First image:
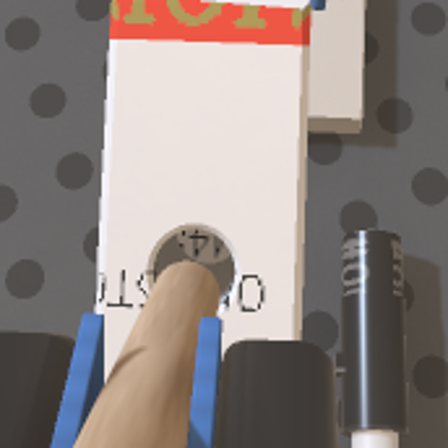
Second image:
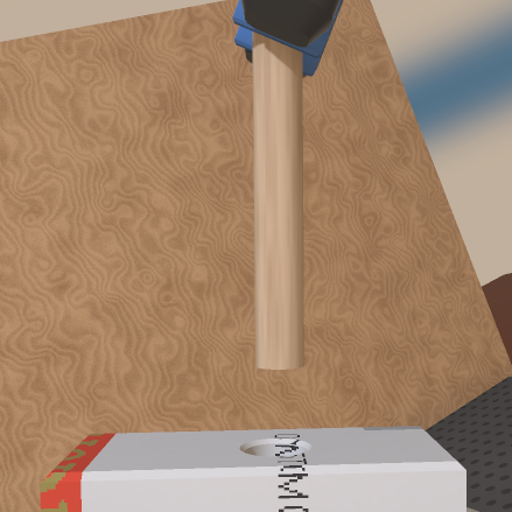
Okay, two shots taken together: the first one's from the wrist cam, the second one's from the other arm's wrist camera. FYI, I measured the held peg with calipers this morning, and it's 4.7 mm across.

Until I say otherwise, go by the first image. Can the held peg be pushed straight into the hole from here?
Yes. It's lined up and straight, so guide it straight in.
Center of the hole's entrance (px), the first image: (193, 272)
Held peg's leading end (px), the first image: (186, 296)
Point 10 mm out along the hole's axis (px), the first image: (186, 294)
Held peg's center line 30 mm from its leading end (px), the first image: (151, 396)
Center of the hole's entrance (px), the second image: (275, 447)
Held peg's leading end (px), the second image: (279, 366)
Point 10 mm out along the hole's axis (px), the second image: (274, 344)
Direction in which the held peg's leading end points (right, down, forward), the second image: [0.01, 1.00, 0.05]
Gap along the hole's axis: 7.9 mm
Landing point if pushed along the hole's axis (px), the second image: (280, 447)
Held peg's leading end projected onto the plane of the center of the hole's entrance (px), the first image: (192, 279)

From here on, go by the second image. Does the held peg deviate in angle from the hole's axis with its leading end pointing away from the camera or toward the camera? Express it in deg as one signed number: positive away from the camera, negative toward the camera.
0.0
